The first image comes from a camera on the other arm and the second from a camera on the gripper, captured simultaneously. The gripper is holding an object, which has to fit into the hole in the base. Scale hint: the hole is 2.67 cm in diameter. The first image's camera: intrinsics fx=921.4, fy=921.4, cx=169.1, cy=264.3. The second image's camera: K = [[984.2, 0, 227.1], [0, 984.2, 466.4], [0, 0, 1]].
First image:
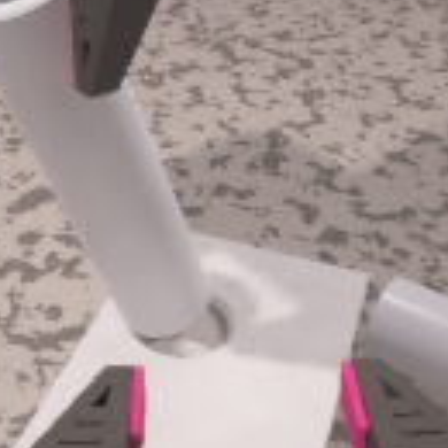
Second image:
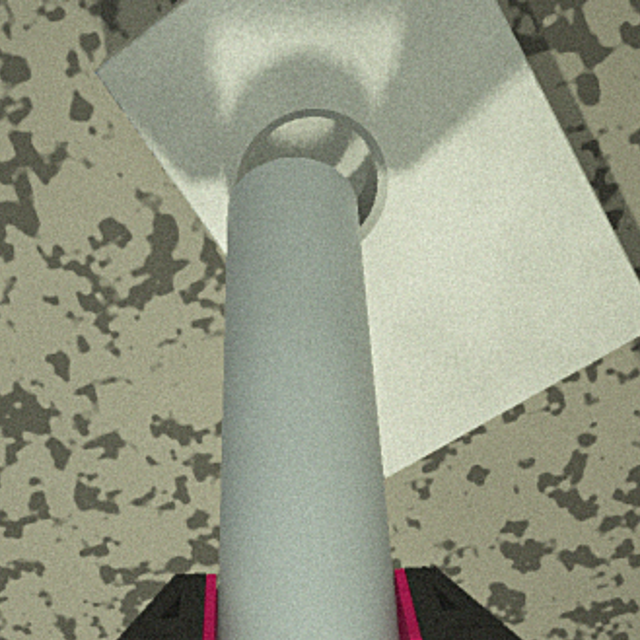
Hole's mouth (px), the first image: (181, 320)
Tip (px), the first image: (164, 297)
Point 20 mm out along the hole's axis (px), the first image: (186, 261)
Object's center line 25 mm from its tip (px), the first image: (137, 240)
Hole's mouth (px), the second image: (311, 188)
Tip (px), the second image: (292, 212)
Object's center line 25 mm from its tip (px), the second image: (295, 302)
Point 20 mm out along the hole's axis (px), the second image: (318, 216)
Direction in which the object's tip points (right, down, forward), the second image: [0.02, -0.81, 0.59]
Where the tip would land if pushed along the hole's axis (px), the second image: (290, 203)
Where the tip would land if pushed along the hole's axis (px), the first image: (163, 315)
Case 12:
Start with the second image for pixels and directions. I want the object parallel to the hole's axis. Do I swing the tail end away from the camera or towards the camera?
Towards
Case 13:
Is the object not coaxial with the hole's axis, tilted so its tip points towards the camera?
Yes
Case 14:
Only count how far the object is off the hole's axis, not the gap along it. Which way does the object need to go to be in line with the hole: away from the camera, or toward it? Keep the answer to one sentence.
It needs to go toward the camera.
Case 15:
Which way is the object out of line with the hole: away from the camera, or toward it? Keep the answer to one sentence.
It is out of line away from the camera.
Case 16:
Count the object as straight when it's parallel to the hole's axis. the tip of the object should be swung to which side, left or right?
left
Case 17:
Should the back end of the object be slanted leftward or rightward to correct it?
It should be slanted rightward.
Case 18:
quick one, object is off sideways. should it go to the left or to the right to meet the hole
to the right
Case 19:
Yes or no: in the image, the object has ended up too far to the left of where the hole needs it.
Yes
